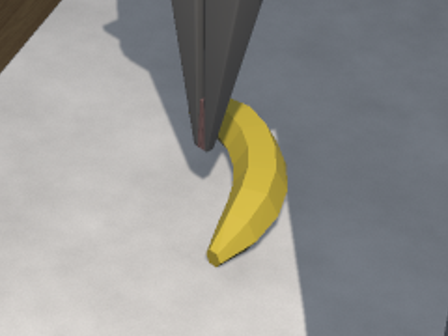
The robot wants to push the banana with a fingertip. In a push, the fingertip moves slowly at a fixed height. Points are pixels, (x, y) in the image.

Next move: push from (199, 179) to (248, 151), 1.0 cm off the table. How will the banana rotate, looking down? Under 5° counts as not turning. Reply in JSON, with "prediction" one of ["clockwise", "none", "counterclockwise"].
{"prediction": "clockwise"}
